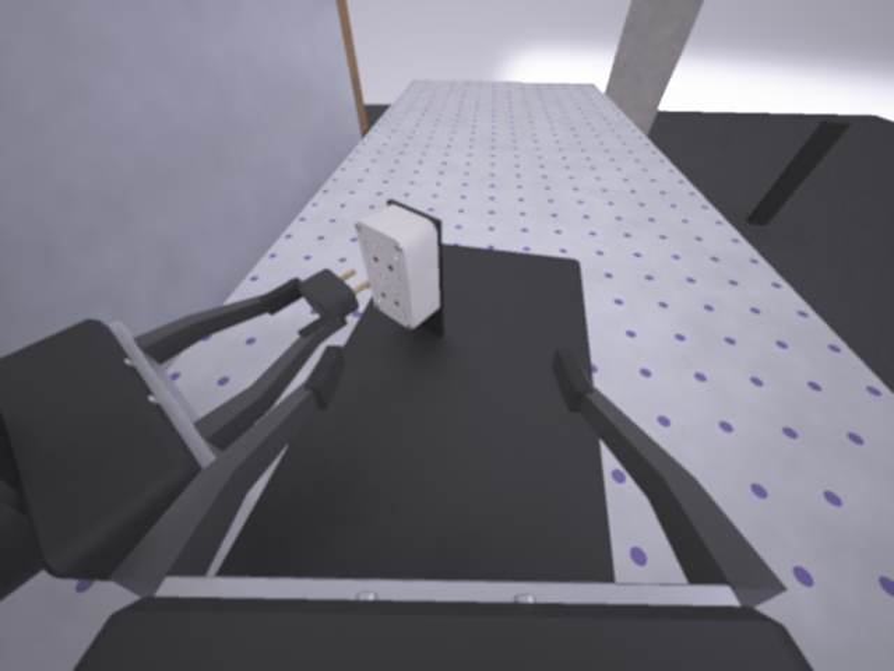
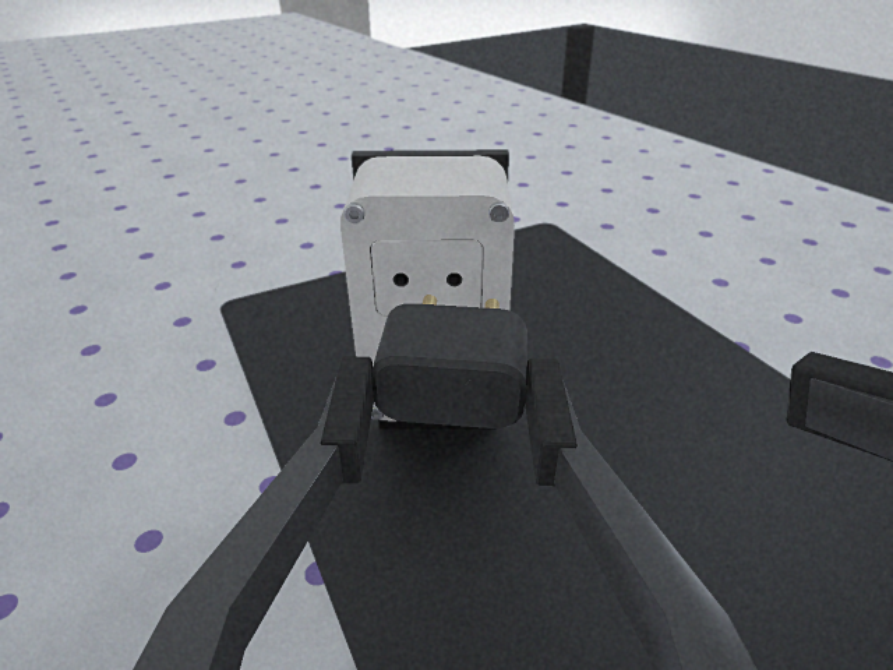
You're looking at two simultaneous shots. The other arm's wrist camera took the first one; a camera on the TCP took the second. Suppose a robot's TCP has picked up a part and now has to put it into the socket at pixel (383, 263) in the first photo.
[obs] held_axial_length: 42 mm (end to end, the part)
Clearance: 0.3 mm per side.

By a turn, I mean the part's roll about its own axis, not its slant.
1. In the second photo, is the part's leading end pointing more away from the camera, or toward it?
away

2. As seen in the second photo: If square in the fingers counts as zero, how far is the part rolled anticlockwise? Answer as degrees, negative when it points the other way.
0
